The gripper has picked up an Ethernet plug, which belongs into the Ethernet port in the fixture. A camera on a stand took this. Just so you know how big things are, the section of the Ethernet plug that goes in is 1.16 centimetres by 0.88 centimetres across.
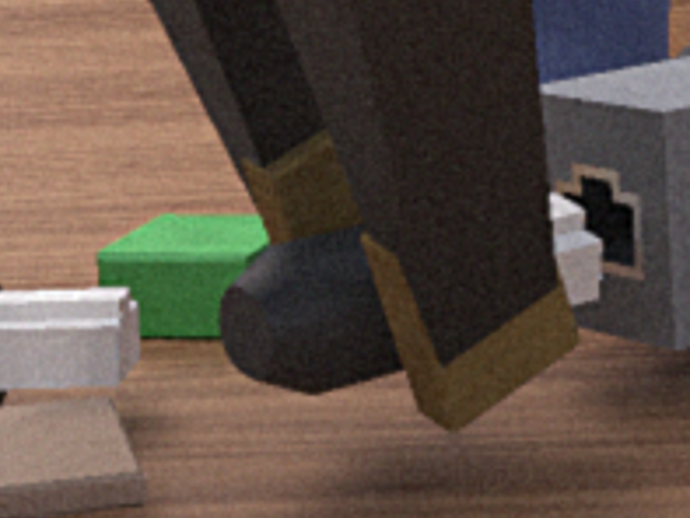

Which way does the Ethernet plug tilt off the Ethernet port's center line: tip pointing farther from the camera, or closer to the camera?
Closer

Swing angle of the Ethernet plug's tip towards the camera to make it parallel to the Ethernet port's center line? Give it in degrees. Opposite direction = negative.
-3.0

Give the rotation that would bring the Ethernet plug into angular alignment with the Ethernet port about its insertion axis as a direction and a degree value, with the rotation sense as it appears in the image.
anticlockwise 13.8 deg

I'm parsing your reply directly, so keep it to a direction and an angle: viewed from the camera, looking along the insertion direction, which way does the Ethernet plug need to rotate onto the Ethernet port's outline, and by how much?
counterclockwise 13.8°

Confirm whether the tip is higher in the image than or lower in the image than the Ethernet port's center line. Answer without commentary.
Lower

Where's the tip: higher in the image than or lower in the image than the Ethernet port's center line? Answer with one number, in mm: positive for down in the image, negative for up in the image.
1.3

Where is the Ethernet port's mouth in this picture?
[598, 229]

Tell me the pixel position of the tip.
[568, 249]

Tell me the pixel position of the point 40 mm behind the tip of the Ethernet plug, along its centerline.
[253, 330]

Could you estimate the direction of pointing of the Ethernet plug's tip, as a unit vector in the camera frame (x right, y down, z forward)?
[0.80, -0.12, 0.58]

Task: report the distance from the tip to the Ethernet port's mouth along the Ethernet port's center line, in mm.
4.3 mm

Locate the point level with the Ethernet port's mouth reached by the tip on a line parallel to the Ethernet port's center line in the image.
[599, 242]

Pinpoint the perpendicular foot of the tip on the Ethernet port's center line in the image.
[568, 236]

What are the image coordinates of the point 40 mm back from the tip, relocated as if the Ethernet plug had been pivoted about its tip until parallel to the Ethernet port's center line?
[262, 319]
